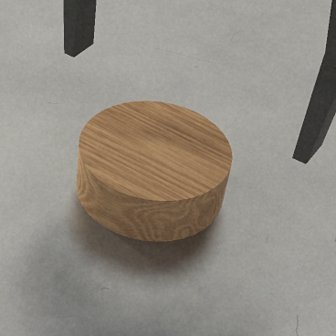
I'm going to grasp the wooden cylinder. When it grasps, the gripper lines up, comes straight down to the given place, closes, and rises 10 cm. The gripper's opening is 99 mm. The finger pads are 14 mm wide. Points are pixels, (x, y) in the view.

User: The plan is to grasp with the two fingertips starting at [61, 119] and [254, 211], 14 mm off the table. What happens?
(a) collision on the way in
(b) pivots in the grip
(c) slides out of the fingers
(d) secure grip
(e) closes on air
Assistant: d
